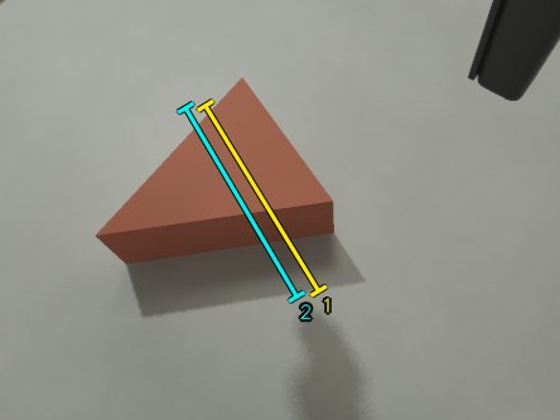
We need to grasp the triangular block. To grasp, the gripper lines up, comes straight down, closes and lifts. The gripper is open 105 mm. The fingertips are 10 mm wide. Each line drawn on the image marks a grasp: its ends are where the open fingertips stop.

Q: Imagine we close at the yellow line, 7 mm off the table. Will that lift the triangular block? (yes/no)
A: yes
